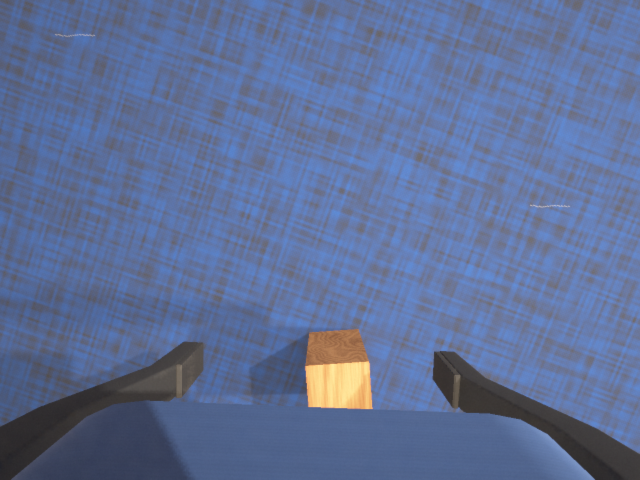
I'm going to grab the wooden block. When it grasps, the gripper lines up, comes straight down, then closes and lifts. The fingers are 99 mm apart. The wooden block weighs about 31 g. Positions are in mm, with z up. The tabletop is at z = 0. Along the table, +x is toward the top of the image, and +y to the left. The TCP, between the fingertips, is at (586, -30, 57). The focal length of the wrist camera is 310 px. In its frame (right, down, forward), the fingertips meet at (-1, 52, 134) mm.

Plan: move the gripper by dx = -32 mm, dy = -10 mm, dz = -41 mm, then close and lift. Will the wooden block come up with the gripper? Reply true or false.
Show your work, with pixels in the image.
Open fingertips: (250, 379) and (423, 386)
Their height above the table: 16 mm
Way in: clear.
The fingers overlap it by 28 mm from their tips.
Width at the pads: 31 mm
Once gripped, the pads press on it about 5° from head-on.
Weight: about 31 g
Center of mass: (337, 379), 5 mm horizontally from the middle of where it's gripped
The pads can hold that.
Answer: true
